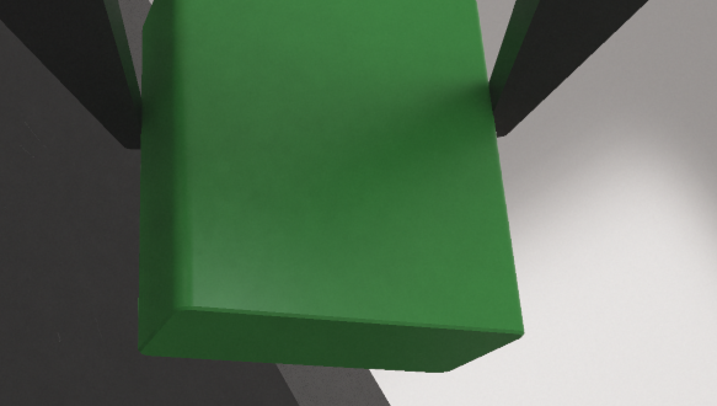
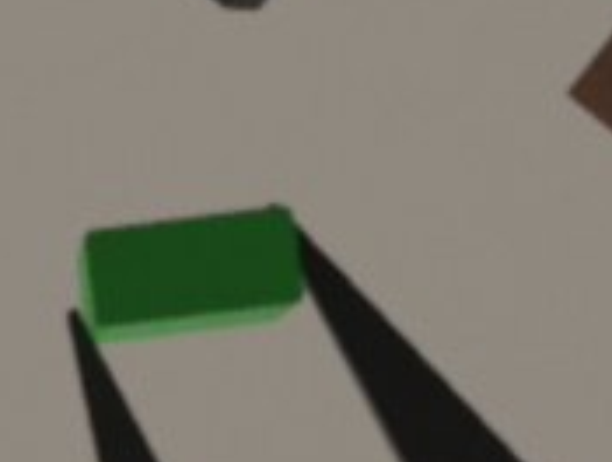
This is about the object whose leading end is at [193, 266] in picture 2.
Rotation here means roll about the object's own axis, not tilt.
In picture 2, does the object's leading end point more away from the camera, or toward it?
Toward
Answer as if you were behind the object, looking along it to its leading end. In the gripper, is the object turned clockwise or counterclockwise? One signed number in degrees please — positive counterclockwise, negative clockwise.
20
